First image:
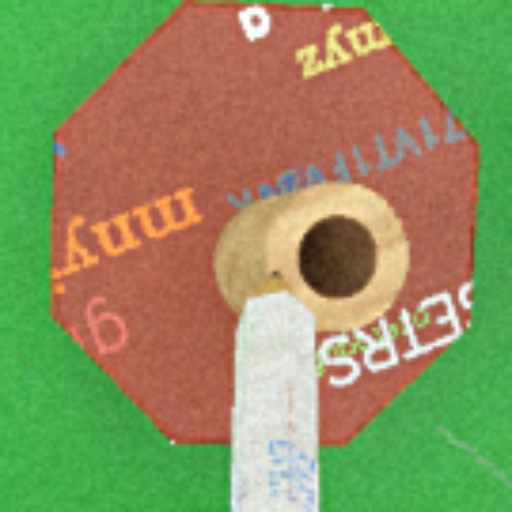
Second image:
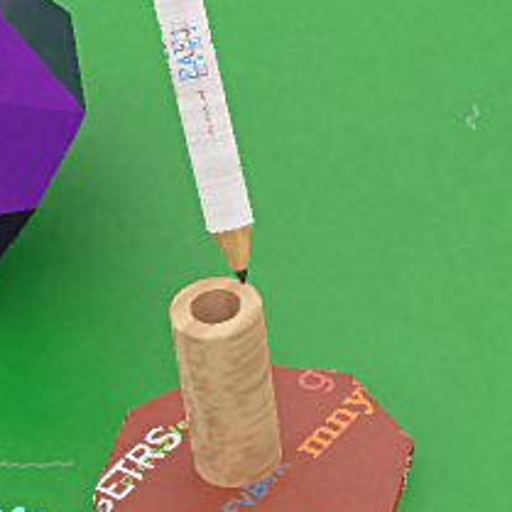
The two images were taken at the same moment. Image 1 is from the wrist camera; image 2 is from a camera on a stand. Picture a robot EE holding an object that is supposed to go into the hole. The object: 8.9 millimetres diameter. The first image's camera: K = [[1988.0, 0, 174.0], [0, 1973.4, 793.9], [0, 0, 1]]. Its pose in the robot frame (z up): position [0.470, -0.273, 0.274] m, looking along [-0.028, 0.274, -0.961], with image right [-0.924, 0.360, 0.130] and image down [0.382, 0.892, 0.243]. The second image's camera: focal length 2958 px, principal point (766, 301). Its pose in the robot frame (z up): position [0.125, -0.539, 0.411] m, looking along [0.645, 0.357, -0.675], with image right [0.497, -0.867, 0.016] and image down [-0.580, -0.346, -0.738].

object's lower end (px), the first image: (275, 274)
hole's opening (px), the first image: (337, 257)
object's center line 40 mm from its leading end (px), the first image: (274, 479)
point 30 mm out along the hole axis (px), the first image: (400, 252)
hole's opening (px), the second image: (215, 306)
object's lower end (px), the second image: (243, 283)
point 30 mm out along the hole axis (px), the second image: (196, 180)
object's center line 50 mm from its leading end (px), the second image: (181, 17)
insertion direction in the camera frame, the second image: [-0.02, 0.74, 0.68]
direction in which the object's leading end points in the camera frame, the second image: [0.19, 0.96, 0.22]
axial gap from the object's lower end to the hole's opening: 0.4 mm
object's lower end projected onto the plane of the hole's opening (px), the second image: (244, 284)
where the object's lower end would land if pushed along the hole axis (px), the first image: (275, 274)
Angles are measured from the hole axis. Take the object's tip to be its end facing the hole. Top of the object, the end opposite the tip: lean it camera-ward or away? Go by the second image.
Camera-ward
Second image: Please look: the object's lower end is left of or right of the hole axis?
right
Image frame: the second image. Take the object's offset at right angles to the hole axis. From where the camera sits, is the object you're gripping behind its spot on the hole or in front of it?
Behind
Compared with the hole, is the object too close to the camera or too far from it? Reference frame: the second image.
Too far
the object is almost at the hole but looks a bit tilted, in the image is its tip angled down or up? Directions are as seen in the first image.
its tip is angled up.
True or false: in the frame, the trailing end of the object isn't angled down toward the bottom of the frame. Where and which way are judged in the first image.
False
